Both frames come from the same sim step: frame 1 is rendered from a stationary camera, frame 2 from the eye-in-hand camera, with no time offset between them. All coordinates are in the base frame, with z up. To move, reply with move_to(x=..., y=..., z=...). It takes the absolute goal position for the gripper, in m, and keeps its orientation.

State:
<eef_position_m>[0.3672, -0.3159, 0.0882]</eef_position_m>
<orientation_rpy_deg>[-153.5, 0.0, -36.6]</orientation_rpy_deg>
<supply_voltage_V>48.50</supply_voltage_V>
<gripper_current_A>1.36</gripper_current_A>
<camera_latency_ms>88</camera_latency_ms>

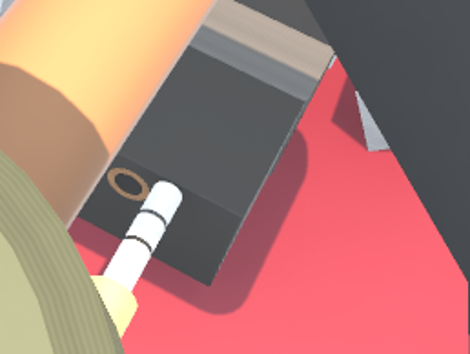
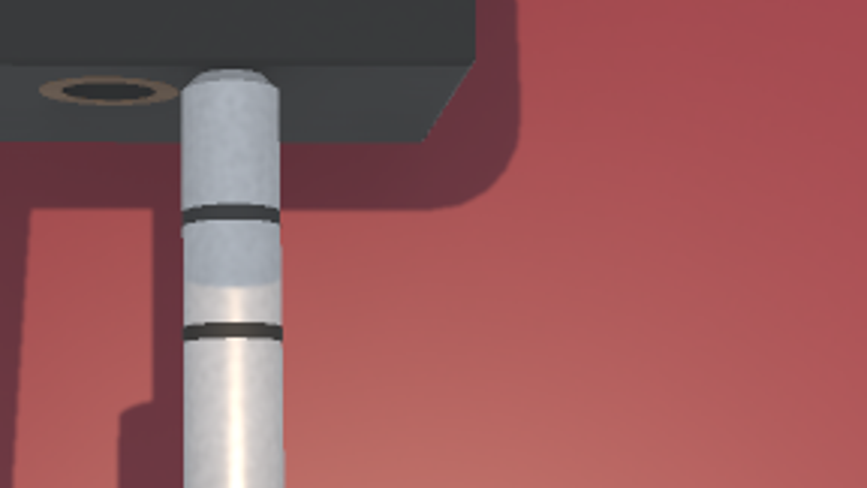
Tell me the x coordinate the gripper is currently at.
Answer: 0.3672 m
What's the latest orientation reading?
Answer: [-153.5, 0.0, -36.6]
